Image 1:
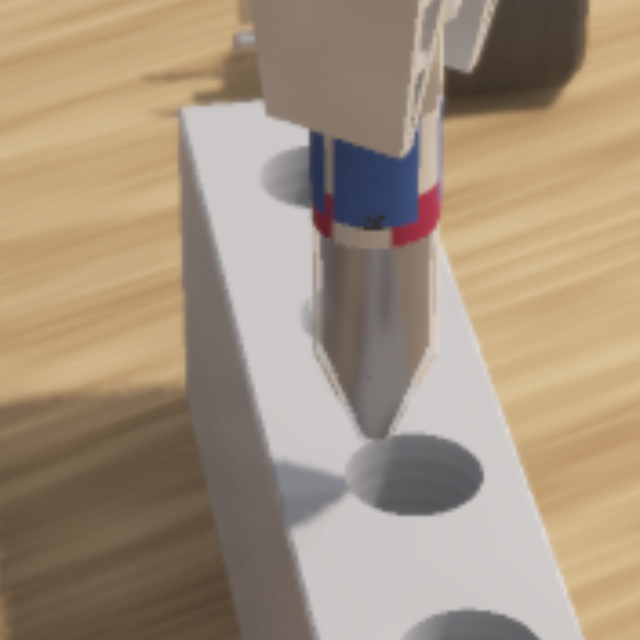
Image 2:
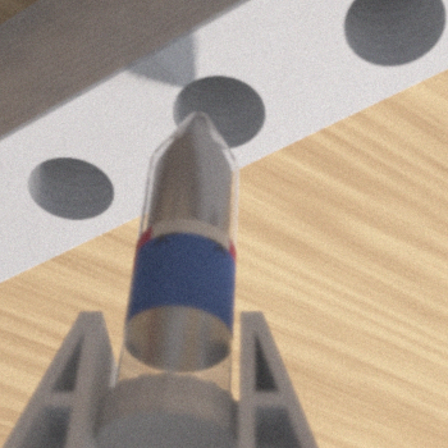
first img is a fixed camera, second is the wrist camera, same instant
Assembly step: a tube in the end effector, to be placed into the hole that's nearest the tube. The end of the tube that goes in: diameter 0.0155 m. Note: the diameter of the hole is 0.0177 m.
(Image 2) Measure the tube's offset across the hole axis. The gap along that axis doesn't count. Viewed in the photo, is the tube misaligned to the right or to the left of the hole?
Left
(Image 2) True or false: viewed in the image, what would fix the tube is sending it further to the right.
True
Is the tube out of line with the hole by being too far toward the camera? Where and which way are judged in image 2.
Yes
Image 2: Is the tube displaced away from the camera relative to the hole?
No
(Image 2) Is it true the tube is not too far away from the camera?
Yes
